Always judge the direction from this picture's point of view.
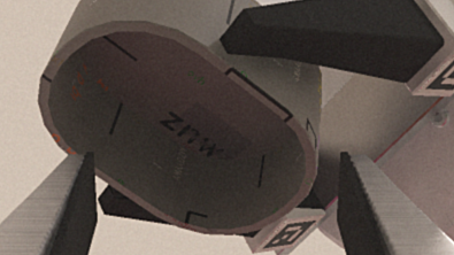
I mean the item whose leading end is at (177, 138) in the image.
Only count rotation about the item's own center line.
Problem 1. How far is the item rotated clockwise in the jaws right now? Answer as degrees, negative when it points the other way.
8
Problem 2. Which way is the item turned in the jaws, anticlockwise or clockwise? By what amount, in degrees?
8° clockwise
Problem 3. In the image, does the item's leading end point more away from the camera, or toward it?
toward
